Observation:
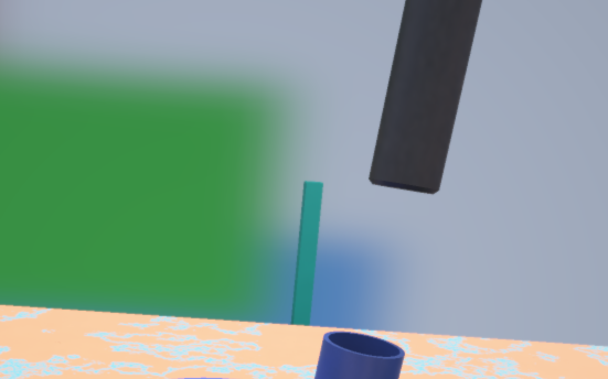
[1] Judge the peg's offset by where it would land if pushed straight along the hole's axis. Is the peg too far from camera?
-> No

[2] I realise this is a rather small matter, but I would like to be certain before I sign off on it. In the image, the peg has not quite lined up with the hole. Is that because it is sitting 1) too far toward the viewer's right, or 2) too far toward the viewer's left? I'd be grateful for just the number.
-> 1

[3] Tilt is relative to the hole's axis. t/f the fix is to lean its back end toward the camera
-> true

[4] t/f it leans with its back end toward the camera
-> false

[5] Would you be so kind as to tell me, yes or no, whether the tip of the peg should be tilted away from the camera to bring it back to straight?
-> Yes
